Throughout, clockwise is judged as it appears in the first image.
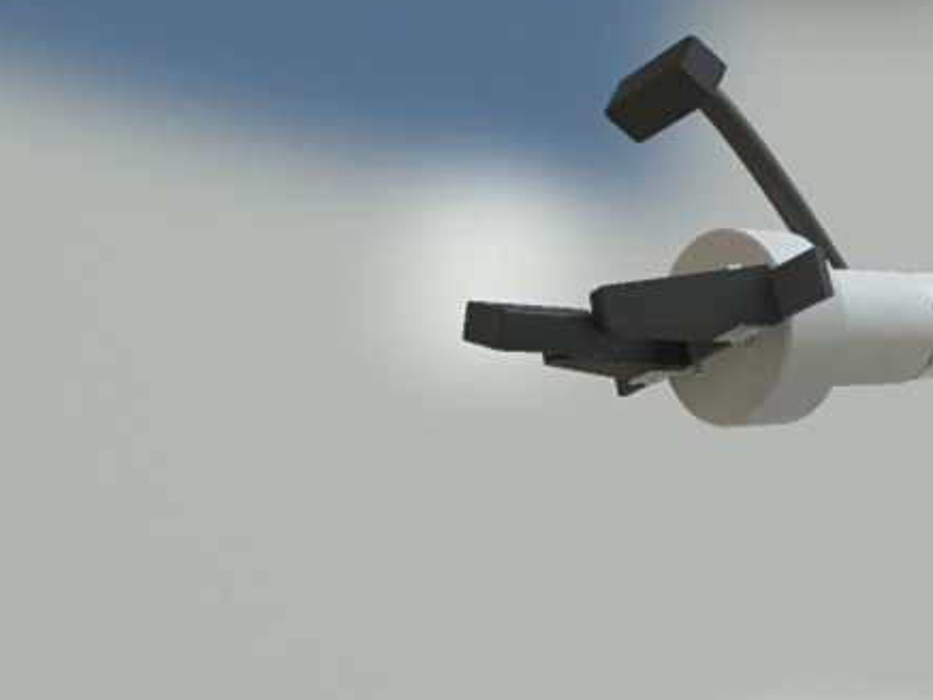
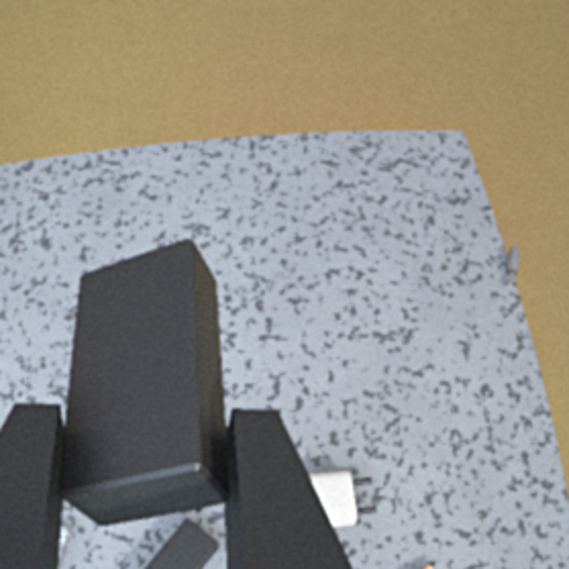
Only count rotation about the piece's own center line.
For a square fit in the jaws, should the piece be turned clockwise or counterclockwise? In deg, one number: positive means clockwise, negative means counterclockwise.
-27
